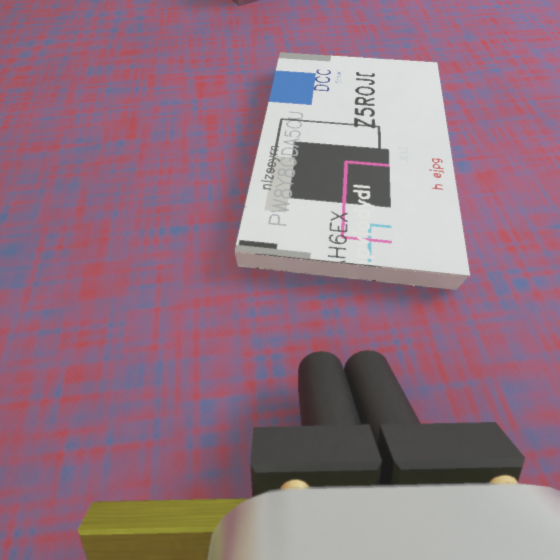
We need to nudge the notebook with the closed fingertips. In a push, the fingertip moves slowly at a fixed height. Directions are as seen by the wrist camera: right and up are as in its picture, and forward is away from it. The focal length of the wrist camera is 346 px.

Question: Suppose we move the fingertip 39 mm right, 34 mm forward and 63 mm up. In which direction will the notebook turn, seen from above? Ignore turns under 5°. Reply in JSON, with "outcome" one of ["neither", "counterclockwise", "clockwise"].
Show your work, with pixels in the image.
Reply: The push goes from [342, 375] to [421, 199].
In the image, it goes mostly up.
The center of mass is at [352, 149].
The push's line passes right of the center of mass.
Pushing up, right of the center of mass, turns it counterclockwise.
Answer: {"outcome": "counterclockwise"}
